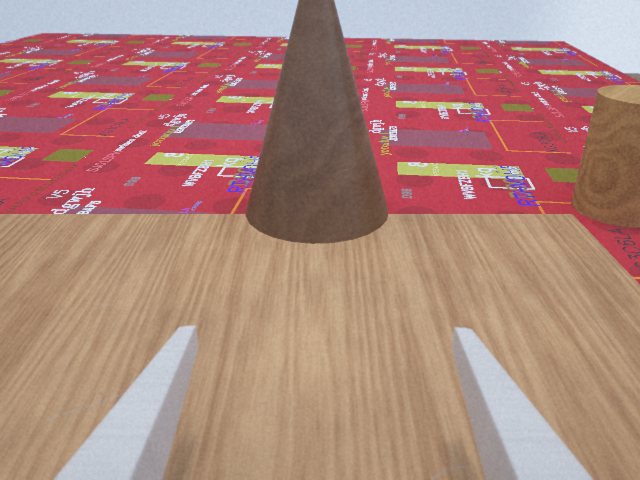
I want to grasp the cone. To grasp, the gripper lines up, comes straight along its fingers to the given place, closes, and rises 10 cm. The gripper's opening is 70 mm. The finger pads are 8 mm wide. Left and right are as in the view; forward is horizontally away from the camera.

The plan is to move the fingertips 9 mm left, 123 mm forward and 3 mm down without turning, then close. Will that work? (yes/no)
no

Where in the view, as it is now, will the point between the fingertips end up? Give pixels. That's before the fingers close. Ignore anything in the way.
[303, 178]

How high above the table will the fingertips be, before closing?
30 mm
